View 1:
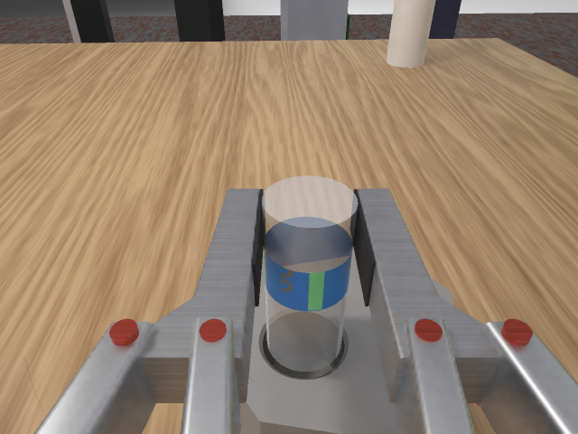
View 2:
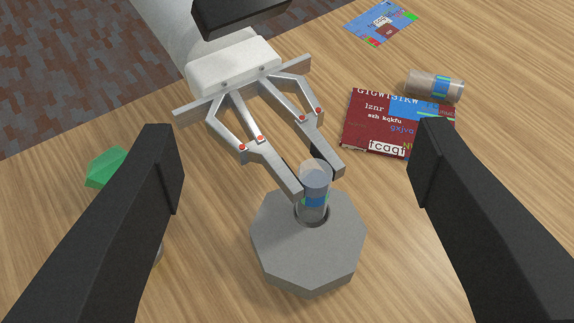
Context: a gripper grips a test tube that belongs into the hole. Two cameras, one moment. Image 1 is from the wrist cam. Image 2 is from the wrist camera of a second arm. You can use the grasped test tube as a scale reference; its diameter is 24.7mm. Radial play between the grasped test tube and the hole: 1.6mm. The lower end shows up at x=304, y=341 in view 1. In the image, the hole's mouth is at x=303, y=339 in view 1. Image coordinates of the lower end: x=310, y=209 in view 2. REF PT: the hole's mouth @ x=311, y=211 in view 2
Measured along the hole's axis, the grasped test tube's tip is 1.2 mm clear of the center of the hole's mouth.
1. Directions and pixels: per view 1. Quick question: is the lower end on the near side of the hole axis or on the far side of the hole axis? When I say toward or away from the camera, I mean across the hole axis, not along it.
Near side
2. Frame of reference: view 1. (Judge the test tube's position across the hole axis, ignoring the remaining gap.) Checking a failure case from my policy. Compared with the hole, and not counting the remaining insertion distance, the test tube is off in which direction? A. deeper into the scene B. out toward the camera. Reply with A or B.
B
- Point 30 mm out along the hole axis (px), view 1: x=305, y=274
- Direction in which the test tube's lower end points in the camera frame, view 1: [-0.01, 0.82, 0.58]
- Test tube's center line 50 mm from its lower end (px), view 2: x=314, y=177
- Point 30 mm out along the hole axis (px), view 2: x=314, y=193
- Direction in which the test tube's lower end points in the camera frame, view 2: [0.00, 0.55, 0.84]
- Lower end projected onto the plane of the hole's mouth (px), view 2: x=310, y=209
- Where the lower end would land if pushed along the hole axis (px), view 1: x=304, y=343
